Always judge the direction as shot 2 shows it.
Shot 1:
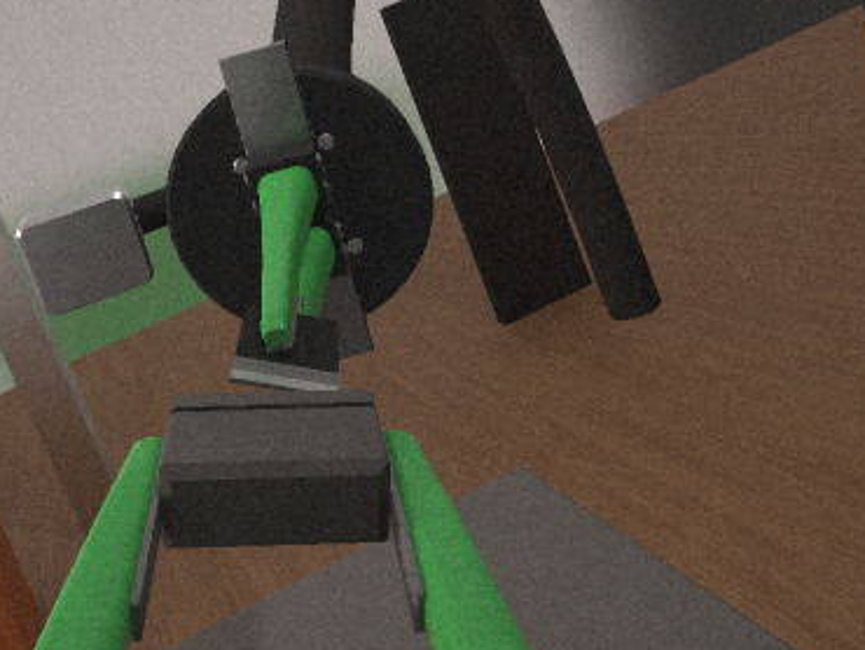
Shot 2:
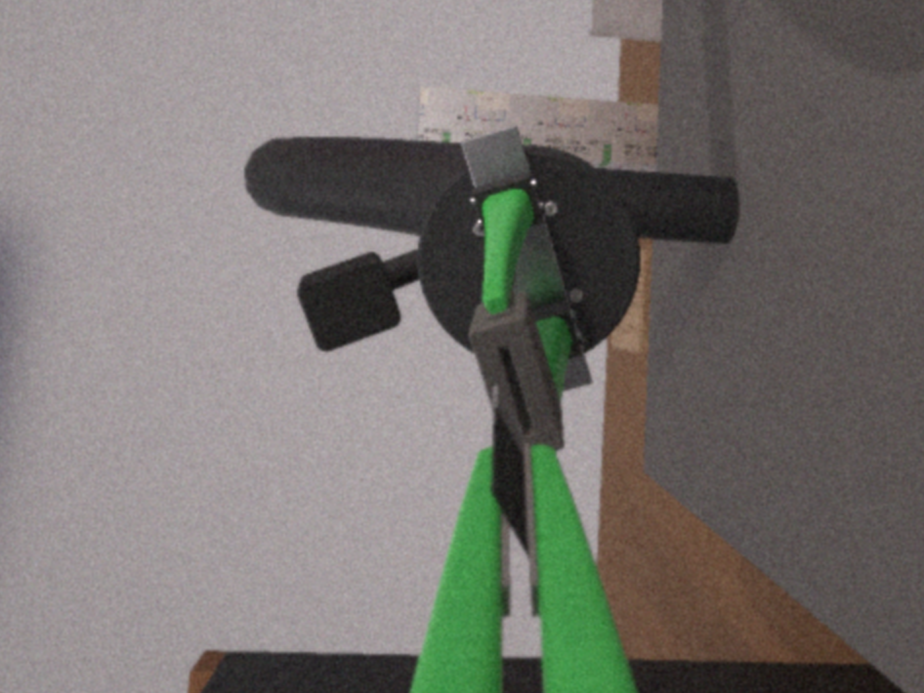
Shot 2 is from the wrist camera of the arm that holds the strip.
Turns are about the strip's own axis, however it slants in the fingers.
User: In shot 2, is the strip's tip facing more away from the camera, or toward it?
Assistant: away

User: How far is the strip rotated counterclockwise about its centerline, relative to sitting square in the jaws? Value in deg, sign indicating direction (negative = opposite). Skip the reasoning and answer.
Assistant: +26
